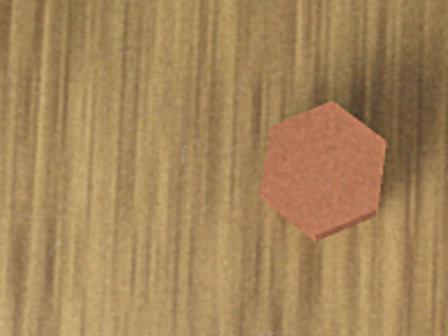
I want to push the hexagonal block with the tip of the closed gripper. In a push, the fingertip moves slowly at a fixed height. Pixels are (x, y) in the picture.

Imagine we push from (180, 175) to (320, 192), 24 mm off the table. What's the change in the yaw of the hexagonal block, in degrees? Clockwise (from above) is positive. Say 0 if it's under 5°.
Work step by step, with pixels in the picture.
In the picture, it goes mostly right.
The center of mass is at (323, 173).
The push's line passes below the center of mass.
Pushing right, below the center of mass, turns it counterclockwise.
Answer: -47
